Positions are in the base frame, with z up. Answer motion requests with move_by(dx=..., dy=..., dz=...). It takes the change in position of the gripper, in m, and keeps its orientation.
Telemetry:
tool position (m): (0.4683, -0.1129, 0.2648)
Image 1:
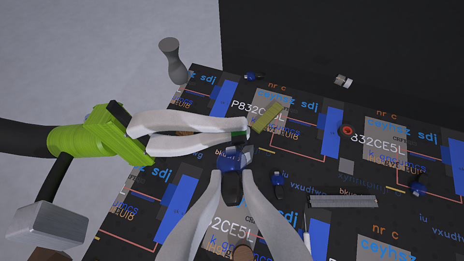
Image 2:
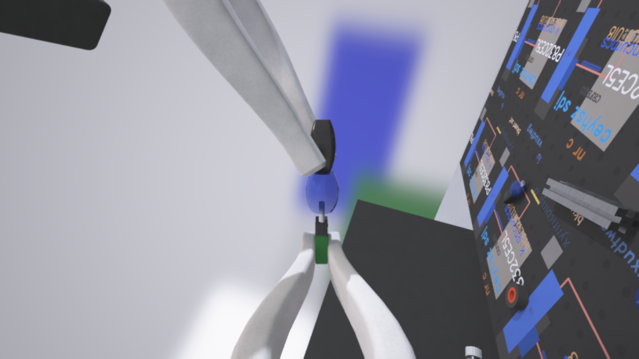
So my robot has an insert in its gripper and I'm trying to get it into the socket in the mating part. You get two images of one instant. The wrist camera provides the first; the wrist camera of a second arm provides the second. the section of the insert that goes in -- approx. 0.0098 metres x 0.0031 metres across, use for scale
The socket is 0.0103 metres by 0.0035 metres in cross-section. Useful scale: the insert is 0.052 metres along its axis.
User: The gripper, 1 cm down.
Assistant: move_by(dx=0.0000, dy=0.0000, dz=-0.0100)
